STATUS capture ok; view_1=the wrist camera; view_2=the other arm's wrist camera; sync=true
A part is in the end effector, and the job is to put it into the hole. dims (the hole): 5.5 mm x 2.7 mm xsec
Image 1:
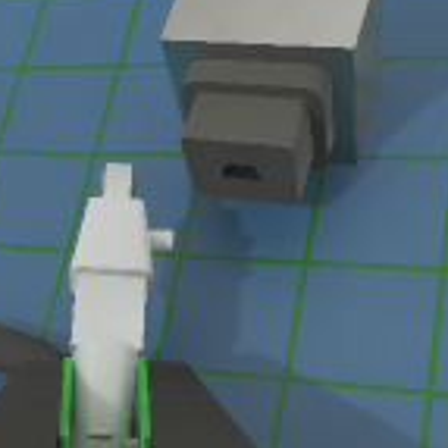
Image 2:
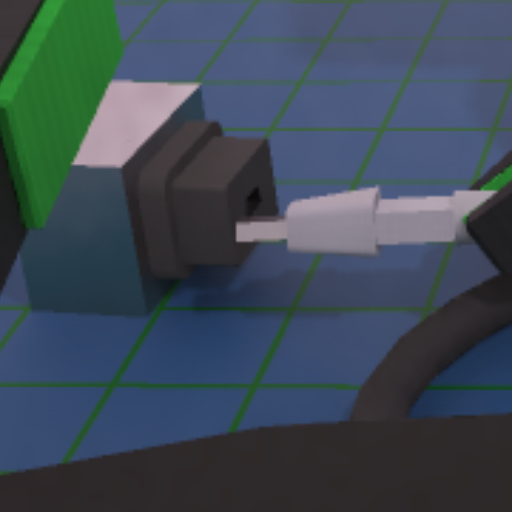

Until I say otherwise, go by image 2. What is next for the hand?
Tilt the part's back end 6 deg toward the bottom of the picture and 14 deg toward the viewer, pivoting on its tip. Twist it 17 deg anticlockwise, as seen from its back end. Shift the part 3.6 mm toward the top of the picture and 14.9 mm away from the viewer. Then slide it straight in.
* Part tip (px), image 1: (119, 168)
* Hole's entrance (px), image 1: (240, 172)
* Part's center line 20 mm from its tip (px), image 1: (109, 304)
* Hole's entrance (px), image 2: (253, 201)
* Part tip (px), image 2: (238, 229)
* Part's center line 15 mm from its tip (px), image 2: (361, 222)
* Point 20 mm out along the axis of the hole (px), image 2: (398, 208)
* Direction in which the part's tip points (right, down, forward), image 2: [-0.99, 0.04, -0.09]
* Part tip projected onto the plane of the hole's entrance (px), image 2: (204, 227)
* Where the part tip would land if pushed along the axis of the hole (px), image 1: (129, 141)
